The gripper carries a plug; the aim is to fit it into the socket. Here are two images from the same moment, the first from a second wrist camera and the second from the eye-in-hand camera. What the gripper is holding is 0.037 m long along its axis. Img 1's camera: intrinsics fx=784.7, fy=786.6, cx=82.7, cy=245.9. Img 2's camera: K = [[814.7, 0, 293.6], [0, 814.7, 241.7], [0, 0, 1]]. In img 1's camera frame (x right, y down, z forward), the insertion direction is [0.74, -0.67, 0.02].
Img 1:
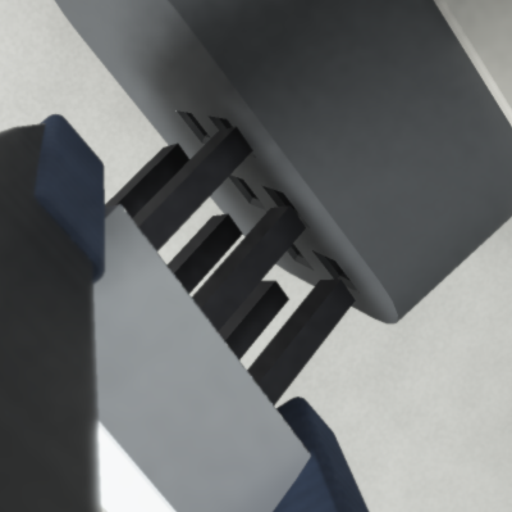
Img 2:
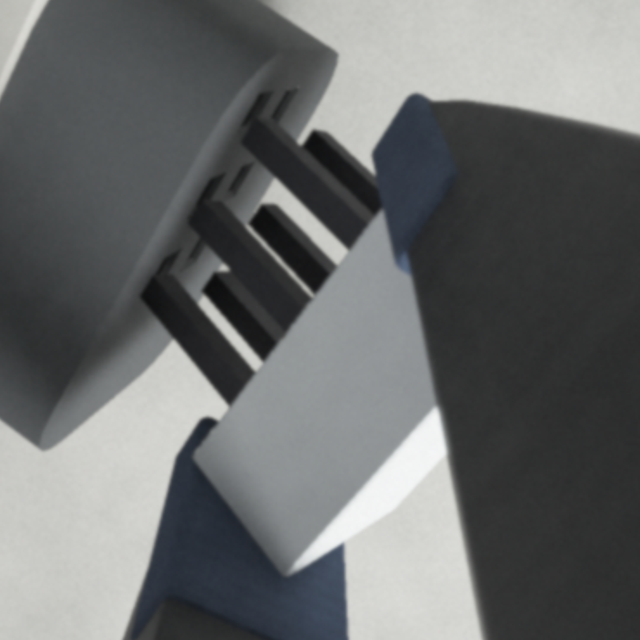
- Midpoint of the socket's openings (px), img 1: (265, 198)
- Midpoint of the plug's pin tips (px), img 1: (256, 221)
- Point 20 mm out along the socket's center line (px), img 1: (156, 298)
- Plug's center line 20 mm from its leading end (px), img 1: (161, 328)
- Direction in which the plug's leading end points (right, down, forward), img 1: [0.66, -0.65, 0.38]
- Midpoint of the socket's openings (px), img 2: (223, 188)
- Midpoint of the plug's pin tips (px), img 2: (234, 212)
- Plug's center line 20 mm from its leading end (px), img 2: (338, 323)
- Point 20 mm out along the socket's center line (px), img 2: (349, 274)
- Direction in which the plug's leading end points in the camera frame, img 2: [-0.63, -0.66, 0.41]
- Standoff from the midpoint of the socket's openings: 3.8 mm
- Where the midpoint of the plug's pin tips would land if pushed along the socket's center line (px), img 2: (210, 196)
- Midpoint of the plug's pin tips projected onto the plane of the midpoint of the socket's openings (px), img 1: (277, 201)

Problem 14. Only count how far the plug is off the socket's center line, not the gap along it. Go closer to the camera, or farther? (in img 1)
Farther.

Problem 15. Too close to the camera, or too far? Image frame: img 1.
Too close.

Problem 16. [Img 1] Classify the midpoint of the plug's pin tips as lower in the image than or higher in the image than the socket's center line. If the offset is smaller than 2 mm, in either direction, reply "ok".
ok

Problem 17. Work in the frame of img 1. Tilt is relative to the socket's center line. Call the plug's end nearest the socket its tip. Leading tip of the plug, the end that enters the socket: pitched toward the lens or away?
Away

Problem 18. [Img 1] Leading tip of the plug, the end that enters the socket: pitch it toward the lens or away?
Toward the lens

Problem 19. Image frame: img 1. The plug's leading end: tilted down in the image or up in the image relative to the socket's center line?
Up

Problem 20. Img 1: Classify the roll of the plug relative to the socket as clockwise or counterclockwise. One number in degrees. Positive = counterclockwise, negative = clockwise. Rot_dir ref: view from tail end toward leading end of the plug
2

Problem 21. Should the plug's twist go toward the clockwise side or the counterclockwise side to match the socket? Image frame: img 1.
clockwise

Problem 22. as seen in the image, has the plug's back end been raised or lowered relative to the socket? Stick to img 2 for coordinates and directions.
it's been lowered.

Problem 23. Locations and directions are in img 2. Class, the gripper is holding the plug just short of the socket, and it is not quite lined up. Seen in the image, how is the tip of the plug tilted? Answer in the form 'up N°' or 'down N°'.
up 11°
